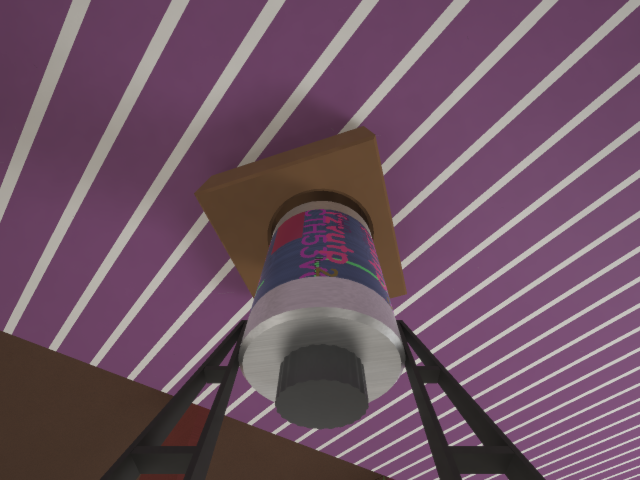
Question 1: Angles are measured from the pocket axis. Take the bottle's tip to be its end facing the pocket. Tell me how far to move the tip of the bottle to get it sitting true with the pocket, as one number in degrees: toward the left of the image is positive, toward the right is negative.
3°

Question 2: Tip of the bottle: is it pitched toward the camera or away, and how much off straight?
Toward, 2°
